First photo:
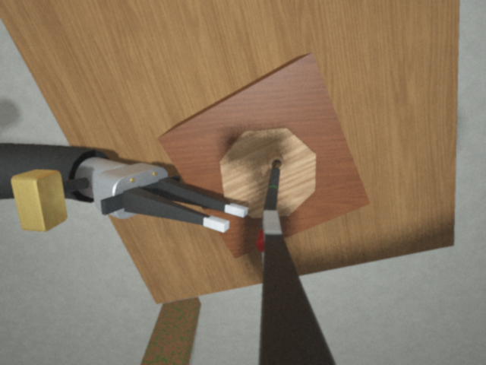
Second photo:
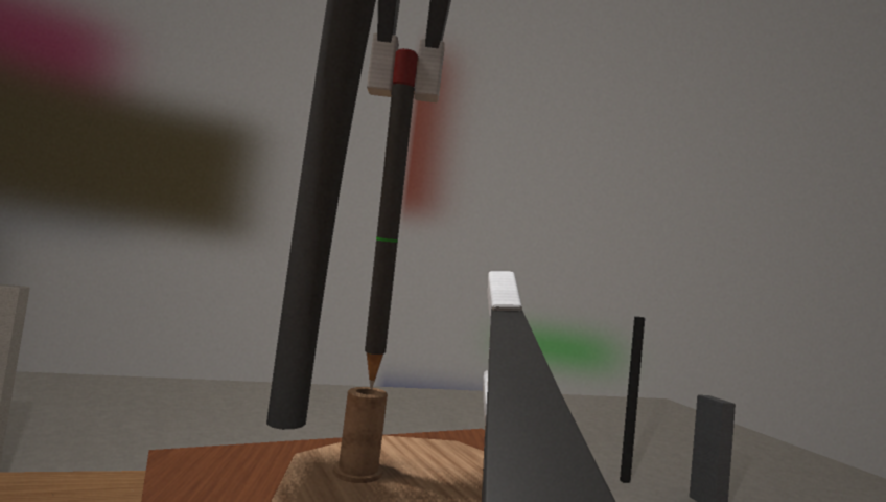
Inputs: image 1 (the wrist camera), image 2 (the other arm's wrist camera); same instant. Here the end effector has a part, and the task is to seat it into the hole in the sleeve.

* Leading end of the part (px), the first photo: (276, 165)
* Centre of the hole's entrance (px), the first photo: (276, 164)
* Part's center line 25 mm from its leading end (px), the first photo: (275, 174)
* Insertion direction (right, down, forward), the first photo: [0.04, -0.39, 0.92]
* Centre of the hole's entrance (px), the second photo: (367, 391)
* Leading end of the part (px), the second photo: (371, 388)
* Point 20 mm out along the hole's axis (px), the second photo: (373, 344)
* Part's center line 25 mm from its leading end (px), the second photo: (377, 331)
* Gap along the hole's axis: 1.4 mm
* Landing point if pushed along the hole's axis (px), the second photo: (370, 392)
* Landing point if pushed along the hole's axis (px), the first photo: (276, 165)
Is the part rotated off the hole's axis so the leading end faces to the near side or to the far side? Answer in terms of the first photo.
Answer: Far side
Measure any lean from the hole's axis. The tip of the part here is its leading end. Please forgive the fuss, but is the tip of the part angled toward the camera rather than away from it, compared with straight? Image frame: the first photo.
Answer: No
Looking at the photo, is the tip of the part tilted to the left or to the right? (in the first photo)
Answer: To the right.
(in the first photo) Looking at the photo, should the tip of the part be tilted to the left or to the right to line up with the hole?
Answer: To the left.
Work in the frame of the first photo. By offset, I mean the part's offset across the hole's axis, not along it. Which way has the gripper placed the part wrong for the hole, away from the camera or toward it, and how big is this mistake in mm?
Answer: Away from the camera, 1.1 mm.
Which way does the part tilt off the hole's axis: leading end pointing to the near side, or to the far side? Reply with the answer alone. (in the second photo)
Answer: Far side
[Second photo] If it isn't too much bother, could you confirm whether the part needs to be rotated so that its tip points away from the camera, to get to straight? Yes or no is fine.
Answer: No
